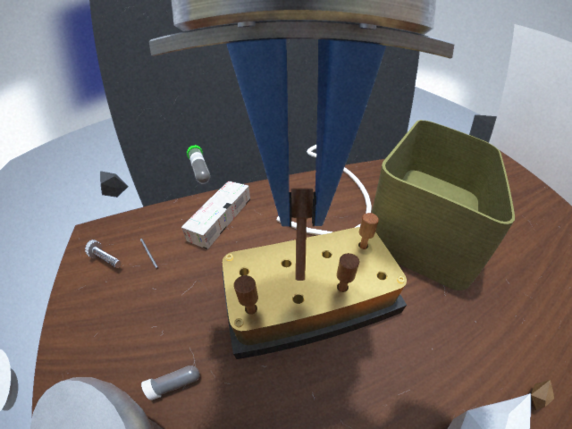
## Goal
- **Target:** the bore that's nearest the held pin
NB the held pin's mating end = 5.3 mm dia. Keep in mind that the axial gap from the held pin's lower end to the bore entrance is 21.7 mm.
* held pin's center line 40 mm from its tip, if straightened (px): (301, 224)

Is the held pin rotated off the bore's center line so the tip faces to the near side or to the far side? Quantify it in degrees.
near side, 33 deg

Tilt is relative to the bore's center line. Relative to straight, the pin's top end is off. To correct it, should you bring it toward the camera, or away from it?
toward
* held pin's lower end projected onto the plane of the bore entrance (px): (299, 299)
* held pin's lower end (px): (300, 279)
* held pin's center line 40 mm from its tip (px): (301, 204)
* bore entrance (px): (298, 298)
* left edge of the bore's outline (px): (293, 298)
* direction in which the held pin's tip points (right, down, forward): [-0.01, 0.99, 0.13]

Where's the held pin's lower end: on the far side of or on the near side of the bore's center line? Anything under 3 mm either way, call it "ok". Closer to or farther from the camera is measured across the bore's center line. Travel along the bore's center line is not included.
ok
